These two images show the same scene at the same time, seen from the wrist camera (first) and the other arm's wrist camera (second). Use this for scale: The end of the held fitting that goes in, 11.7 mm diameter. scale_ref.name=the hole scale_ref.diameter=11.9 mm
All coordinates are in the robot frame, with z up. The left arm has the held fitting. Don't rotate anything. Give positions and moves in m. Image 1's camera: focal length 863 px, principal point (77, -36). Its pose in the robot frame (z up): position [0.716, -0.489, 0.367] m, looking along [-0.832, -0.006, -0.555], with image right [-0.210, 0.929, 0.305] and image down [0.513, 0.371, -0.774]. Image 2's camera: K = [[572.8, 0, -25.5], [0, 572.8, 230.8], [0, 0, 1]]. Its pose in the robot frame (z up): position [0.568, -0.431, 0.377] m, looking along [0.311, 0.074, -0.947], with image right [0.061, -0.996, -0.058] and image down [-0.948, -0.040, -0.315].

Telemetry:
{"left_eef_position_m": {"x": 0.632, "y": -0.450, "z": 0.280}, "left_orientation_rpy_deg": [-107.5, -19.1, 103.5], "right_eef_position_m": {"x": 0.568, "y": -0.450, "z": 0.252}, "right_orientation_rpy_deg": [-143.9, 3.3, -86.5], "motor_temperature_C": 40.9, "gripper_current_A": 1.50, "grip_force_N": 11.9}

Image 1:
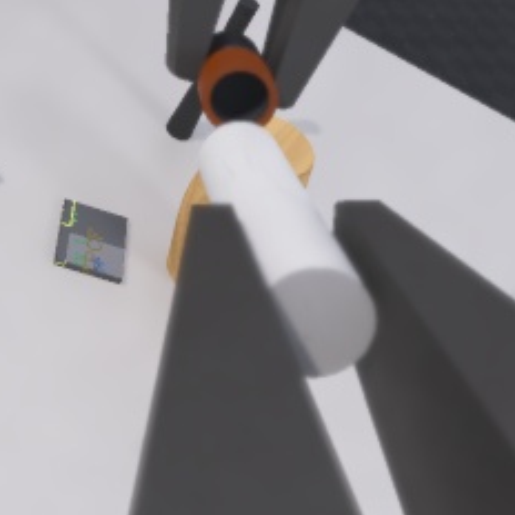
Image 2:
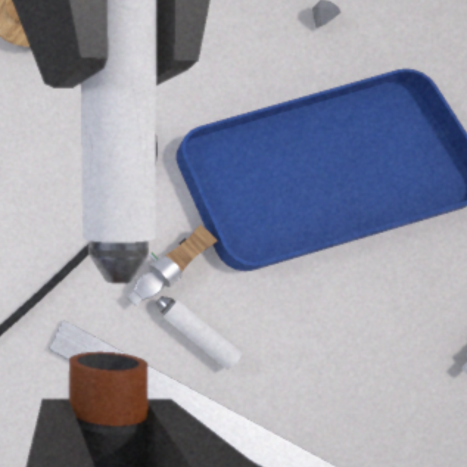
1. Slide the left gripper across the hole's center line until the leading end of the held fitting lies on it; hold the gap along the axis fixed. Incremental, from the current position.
{"x": -0.001, "y": 0.002, "z": 0.003}
